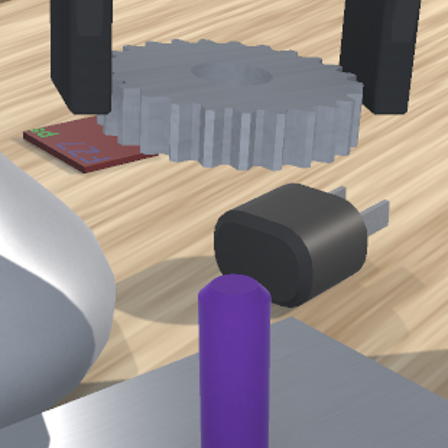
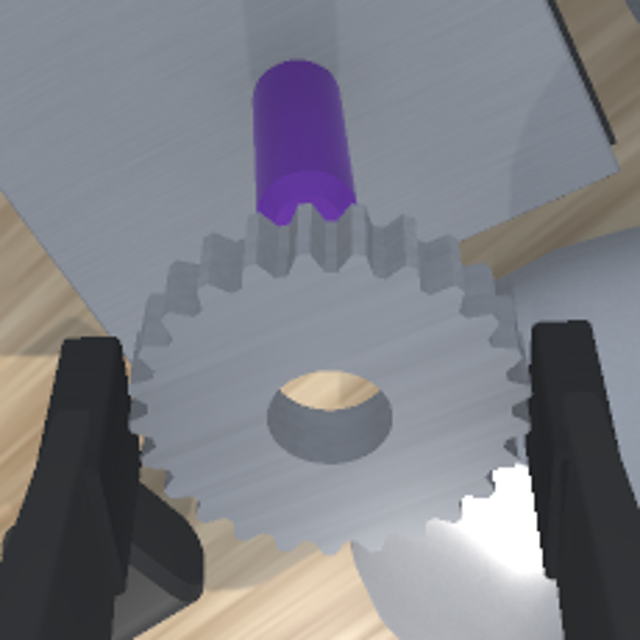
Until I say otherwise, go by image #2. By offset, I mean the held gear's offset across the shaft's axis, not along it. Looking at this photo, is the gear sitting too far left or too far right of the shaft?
It's sitting too far right.
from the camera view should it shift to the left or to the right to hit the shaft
to the left
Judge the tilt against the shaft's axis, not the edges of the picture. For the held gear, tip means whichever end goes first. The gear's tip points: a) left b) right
b
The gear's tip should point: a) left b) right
a
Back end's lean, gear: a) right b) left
b
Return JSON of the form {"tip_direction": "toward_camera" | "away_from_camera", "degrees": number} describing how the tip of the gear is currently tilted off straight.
{"tip_direction": "toward_camera", "degrees": 2}
